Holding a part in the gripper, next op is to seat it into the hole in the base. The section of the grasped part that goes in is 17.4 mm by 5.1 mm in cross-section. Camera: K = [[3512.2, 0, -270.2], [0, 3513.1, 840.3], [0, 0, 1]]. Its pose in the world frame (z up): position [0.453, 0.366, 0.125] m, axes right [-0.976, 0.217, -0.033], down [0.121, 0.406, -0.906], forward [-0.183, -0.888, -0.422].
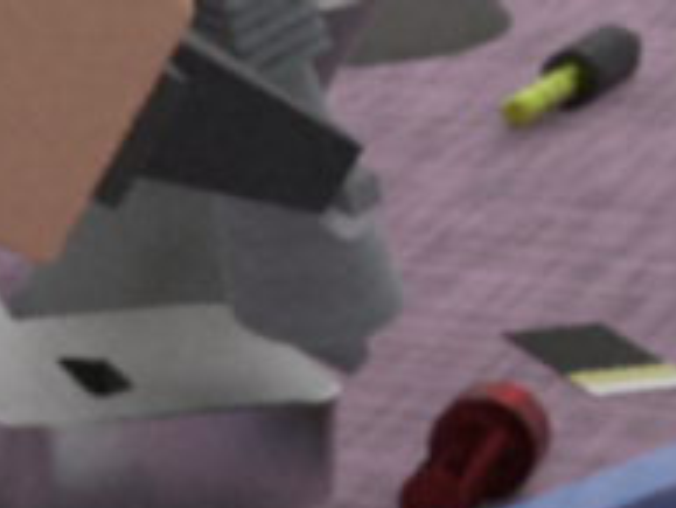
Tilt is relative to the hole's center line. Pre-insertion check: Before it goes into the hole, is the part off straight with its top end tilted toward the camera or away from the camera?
Its top end is tilted 13.6° toward the camera.
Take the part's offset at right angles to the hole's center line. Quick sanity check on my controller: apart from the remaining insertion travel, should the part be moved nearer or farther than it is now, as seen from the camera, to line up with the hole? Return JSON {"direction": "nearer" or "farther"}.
{"direction": "farther"}
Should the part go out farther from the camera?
Yes
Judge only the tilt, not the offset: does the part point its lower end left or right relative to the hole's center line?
Right
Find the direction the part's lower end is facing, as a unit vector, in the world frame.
[-0.33, -0.12, -0.94]
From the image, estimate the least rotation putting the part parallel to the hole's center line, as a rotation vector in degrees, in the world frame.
[7, -19, 0]
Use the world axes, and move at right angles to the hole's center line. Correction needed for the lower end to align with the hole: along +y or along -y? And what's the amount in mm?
19.2 mm -y
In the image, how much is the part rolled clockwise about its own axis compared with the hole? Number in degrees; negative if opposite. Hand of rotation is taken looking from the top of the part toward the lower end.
-12.8
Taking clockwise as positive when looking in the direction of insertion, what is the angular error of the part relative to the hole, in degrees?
-12.8°
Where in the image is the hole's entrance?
(97, 375)
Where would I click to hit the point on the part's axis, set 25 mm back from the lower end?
(288, 195)
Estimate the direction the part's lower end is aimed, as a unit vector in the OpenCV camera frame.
[0.33, 0.76, 0.56]
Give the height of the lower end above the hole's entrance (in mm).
6.5
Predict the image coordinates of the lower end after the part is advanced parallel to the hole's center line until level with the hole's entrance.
(328, 396)
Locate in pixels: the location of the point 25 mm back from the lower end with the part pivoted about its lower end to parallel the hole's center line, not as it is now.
(338, 173)
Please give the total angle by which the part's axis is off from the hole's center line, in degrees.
20.5
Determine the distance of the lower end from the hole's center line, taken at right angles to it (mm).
33.6
